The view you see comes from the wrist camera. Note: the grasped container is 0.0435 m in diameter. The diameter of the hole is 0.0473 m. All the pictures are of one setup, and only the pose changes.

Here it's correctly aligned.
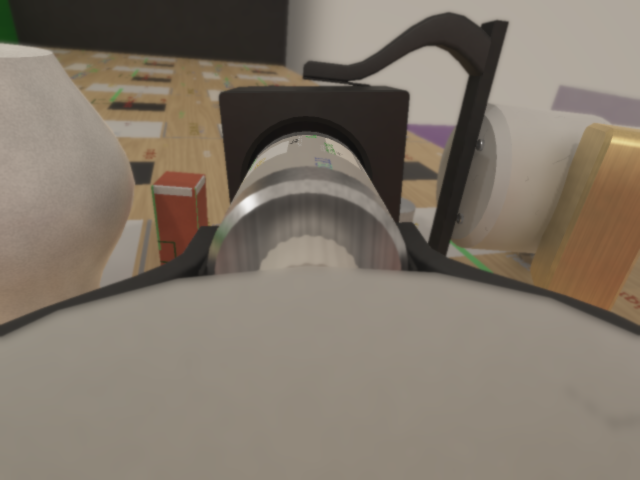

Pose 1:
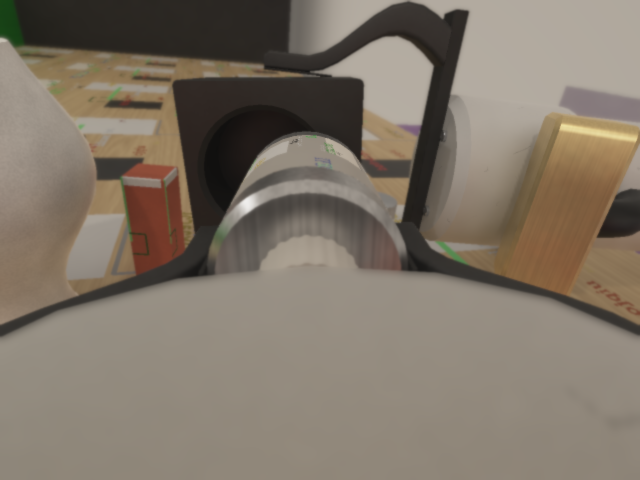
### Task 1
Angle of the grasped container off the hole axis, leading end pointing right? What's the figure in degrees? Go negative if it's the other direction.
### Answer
-1

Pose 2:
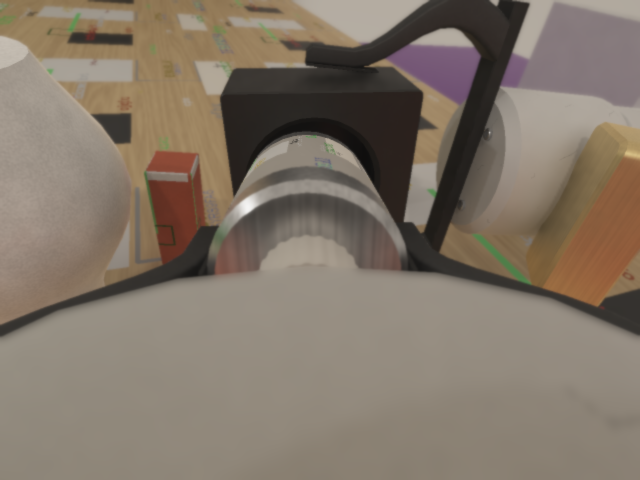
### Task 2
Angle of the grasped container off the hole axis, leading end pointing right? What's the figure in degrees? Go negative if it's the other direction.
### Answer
2

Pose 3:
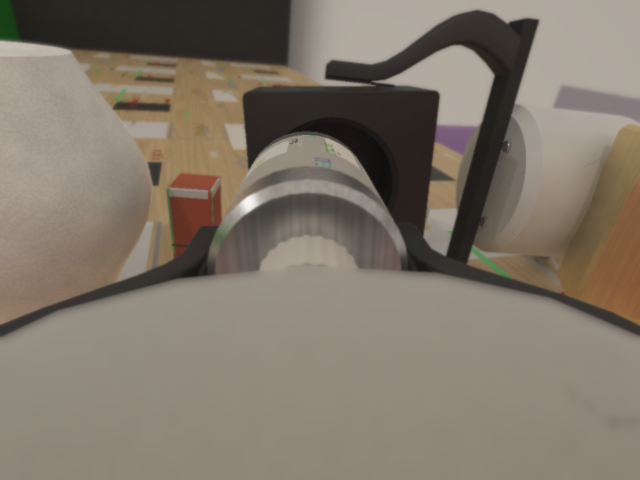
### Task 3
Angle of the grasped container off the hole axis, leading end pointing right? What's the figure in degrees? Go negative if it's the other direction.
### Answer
0
